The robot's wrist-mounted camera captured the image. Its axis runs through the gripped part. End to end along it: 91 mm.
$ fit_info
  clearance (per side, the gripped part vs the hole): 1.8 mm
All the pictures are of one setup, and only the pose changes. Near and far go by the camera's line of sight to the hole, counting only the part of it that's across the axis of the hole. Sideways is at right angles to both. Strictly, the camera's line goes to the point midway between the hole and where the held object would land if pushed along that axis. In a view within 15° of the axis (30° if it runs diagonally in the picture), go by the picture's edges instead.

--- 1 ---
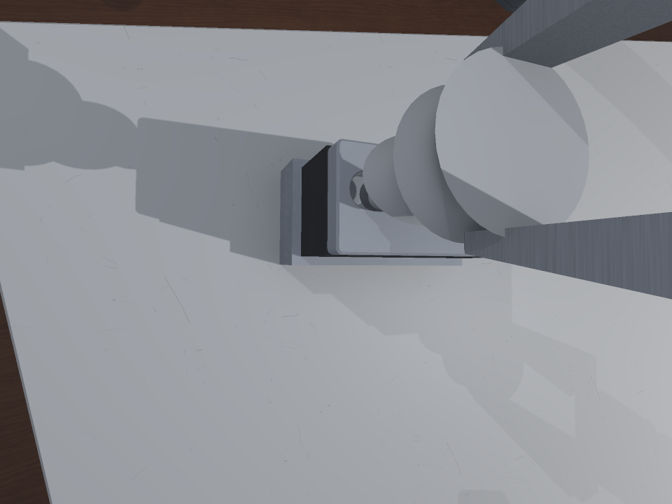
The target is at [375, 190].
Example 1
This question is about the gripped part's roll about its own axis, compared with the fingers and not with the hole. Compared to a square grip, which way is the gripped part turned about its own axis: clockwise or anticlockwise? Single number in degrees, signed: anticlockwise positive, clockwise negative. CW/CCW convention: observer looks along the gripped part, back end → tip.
0

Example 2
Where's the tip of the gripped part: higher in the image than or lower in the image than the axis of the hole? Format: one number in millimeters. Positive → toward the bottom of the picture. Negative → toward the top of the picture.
4

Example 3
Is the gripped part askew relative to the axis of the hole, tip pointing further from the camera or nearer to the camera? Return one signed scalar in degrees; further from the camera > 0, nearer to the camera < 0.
2

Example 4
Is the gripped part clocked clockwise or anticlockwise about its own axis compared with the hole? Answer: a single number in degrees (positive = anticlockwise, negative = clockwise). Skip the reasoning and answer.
0

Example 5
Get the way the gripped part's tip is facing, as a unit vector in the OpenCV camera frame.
[-0.33, 0.03, 0.94]

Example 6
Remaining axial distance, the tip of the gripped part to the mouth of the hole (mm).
5 mm

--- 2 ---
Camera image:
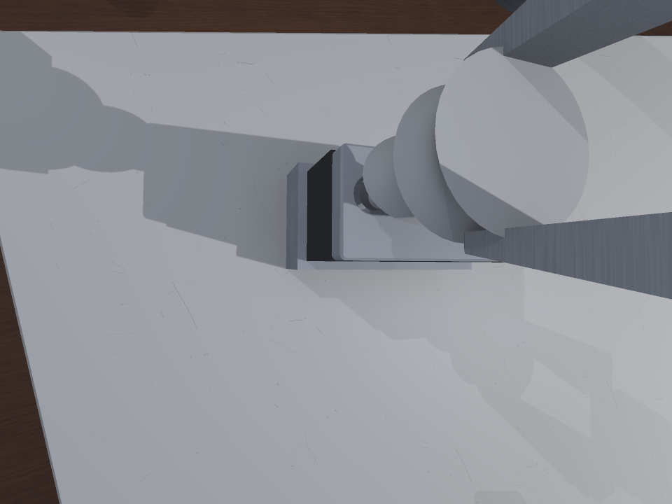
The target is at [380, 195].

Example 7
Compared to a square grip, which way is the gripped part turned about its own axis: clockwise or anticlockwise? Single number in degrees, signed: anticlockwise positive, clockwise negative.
0

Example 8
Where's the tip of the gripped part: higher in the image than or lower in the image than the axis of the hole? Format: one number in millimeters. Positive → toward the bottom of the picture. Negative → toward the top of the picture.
0

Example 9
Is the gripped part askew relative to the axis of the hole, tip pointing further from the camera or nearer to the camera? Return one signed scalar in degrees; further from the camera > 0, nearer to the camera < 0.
0

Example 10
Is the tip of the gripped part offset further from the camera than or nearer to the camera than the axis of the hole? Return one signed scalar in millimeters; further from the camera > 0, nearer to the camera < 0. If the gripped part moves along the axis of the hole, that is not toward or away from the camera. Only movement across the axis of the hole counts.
0

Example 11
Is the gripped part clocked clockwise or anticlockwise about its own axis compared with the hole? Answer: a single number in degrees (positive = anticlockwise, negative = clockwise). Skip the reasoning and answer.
0

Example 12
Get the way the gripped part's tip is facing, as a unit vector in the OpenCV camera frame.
[-0.33, 0.03, 0.94]

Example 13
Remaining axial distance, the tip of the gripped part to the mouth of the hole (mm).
1 mm

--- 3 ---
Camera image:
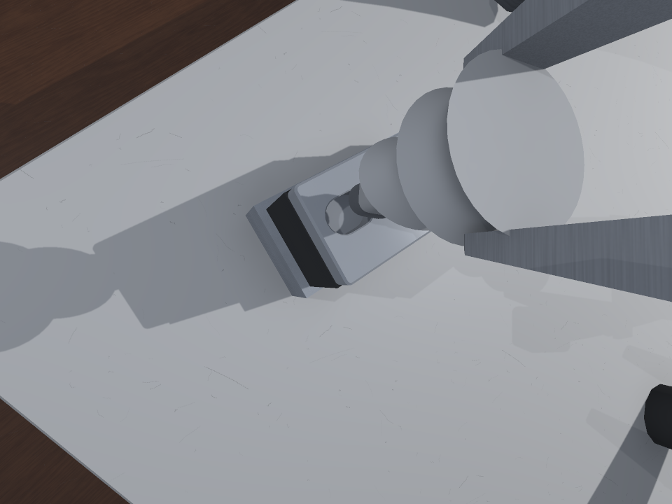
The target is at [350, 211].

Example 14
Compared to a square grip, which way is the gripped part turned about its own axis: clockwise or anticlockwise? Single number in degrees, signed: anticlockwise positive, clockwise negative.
-5

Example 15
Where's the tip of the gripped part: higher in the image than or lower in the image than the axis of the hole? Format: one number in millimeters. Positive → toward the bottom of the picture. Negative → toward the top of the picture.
-1

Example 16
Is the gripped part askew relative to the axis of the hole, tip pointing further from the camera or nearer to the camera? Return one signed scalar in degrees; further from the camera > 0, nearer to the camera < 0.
-2

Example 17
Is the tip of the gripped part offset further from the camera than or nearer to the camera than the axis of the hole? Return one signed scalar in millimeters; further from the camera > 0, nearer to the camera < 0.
6

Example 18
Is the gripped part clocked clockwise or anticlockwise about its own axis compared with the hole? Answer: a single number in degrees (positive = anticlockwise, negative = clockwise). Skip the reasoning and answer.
-36

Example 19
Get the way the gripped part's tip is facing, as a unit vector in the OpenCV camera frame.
[-0.42, 0.07, 0.90]

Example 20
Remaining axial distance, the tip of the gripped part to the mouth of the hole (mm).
13 mm

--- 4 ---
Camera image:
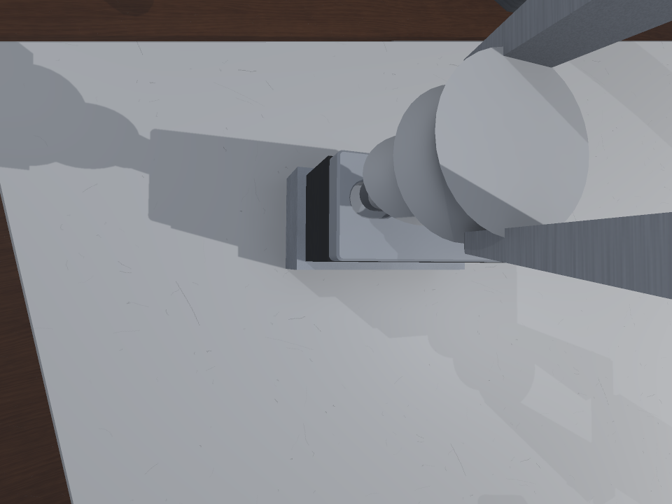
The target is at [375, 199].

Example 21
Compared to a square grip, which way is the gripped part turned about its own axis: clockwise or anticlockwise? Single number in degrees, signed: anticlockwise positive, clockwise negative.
0

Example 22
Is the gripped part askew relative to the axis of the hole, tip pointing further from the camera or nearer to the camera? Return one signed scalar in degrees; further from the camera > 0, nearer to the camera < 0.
0

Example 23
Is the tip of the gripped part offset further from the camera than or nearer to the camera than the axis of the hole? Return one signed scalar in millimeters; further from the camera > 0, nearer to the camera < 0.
-2

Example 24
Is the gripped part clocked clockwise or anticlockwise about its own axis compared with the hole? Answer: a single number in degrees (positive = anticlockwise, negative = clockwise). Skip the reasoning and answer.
0

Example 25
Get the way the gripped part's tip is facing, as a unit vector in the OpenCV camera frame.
[-0.33, 0.03, 0.94]

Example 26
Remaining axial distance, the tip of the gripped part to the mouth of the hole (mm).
12 mm

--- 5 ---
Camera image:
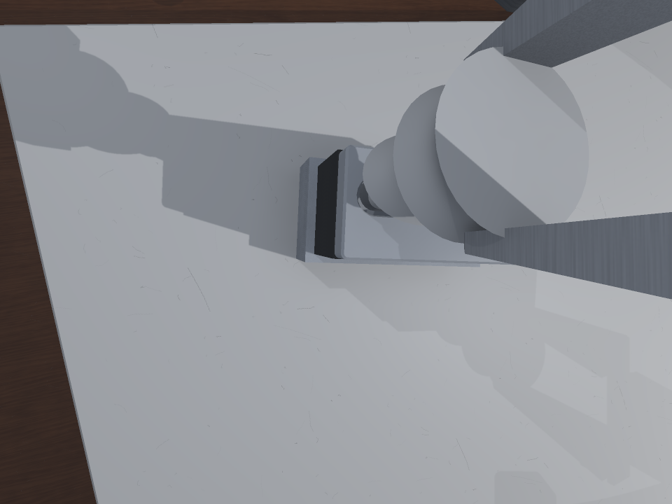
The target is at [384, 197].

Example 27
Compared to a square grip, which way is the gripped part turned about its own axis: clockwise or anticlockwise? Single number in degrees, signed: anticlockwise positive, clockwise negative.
0

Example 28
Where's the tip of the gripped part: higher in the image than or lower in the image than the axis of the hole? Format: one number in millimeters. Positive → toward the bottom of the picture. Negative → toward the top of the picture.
-1

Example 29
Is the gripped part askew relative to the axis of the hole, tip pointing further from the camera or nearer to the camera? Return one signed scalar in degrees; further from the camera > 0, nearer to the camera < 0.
-5

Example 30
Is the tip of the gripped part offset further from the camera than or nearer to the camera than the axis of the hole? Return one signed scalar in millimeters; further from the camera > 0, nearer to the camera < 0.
-3

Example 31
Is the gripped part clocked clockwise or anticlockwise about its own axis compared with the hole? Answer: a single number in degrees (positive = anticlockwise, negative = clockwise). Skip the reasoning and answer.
1

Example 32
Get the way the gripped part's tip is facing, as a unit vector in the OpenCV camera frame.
[-0.33, 0.03, 0.94]

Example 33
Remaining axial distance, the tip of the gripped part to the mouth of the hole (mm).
4 mm

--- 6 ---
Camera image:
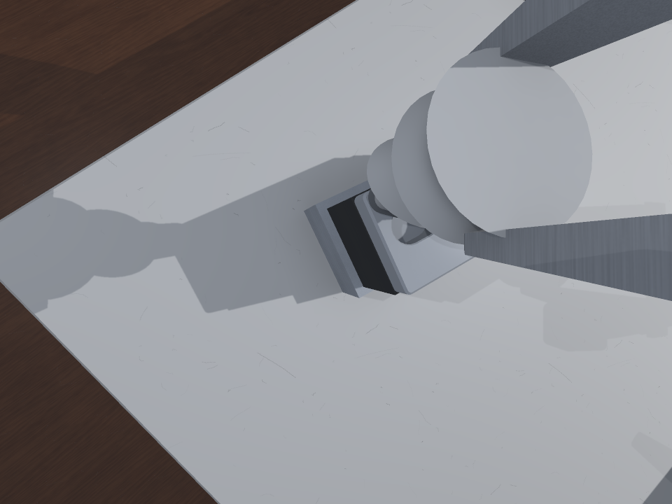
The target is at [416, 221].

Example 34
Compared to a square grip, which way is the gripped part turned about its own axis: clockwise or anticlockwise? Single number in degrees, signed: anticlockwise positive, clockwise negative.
-12

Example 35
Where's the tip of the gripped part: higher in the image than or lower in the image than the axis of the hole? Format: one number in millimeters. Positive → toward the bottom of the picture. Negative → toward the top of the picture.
-14

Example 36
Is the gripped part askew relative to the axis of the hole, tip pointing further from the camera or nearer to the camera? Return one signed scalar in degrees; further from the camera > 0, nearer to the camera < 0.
1

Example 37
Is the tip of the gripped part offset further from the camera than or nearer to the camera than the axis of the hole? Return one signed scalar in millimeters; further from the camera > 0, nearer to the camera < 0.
-13

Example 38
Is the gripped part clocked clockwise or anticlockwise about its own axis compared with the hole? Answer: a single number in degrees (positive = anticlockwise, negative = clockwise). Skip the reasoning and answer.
-39

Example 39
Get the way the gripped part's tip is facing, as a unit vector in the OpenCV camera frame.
[-0.26, 0.06, 0.96]

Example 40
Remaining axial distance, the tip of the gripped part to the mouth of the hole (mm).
1 mm

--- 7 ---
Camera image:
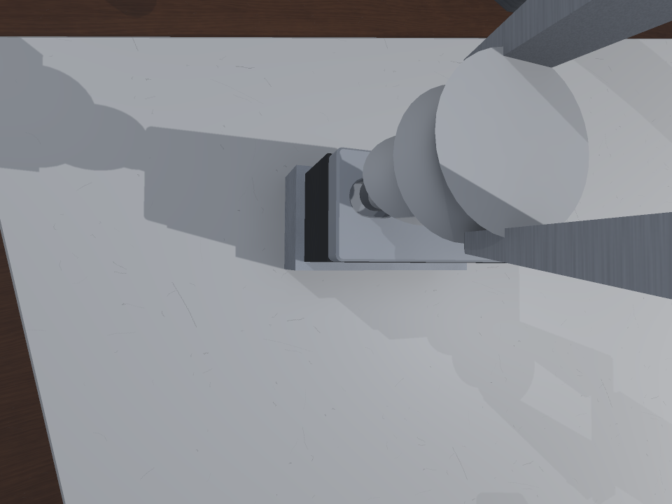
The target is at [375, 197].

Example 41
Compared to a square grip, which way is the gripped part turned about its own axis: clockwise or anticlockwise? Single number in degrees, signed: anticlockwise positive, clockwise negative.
0

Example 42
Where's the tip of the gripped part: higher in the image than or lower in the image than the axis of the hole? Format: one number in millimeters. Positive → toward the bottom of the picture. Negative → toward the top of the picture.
0

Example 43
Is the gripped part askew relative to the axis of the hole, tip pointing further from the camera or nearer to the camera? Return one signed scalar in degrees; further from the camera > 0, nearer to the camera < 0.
0

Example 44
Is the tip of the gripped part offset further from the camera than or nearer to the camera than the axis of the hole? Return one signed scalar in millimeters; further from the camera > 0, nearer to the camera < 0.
0

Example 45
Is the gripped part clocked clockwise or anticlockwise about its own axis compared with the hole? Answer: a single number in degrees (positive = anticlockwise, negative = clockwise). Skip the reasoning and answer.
0

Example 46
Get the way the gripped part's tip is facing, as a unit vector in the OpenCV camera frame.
[-0.33, 0.03, 0.94]

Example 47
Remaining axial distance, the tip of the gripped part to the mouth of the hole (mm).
7 mm

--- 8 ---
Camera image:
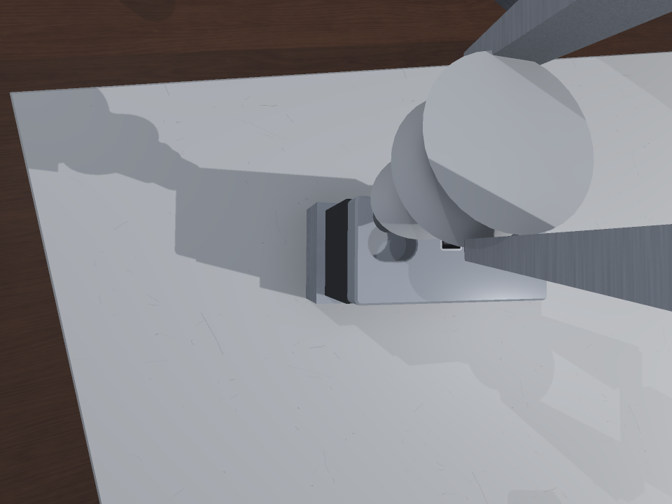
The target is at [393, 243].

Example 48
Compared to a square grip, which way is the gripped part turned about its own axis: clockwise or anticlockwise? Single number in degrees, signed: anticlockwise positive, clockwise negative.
20

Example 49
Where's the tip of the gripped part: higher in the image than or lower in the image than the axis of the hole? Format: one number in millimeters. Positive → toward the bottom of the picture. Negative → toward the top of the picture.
-15

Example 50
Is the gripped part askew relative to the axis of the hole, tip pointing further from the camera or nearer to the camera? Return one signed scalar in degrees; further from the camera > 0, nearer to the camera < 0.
1

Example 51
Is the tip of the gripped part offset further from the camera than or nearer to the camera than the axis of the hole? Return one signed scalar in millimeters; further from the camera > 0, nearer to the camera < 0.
-1

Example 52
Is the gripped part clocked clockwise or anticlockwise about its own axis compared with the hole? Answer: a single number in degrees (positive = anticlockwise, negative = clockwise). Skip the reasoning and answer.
20

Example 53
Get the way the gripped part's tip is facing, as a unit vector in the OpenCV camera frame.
[-0.23, 0.15, 0.96]

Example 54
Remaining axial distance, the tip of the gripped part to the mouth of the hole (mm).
12 mm
